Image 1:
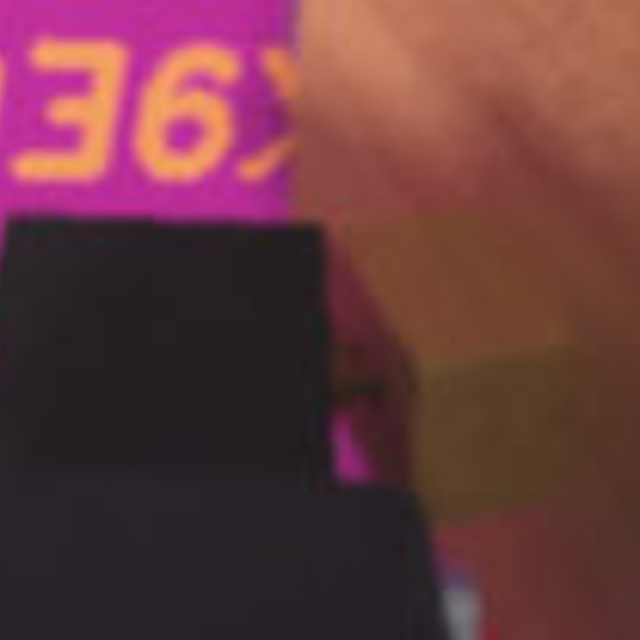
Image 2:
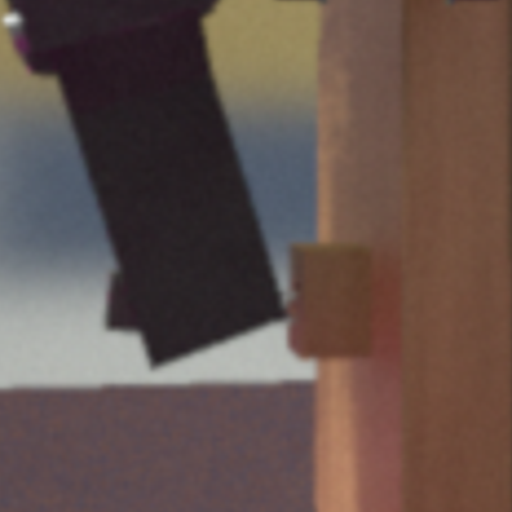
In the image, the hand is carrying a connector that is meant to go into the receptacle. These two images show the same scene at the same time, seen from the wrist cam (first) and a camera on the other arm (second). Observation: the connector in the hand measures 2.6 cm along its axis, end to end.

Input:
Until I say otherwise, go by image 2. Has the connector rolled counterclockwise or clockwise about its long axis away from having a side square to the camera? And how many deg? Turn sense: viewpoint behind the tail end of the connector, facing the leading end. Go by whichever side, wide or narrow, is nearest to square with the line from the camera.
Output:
Hard to tell from this view: probably between 17° clockwise and 46° counterclockwise. I'd look again from closer, or from another side.

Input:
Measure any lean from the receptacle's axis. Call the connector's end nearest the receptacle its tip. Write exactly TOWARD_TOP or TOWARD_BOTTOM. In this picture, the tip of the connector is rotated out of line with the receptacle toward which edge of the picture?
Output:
TOWARD_BOTTOM

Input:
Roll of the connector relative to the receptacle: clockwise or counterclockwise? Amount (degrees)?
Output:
Can't tell exactly from this view: probably between 25° clockwise and 7° counterclockwise. A closer look or another angle would help.
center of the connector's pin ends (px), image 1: (354, 365)
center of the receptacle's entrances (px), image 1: (365, 374)
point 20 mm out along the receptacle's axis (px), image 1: (41, 434)
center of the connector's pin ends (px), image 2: (293, 307)
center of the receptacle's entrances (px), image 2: (295, 300)
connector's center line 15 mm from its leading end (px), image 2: (187, 302)
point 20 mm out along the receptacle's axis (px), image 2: (153, 305)
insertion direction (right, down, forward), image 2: [0.96, 0.03, 0.29]
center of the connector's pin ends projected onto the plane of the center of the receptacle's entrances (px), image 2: (295, 307)
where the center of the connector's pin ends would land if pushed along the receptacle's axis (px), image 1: (359, 364)
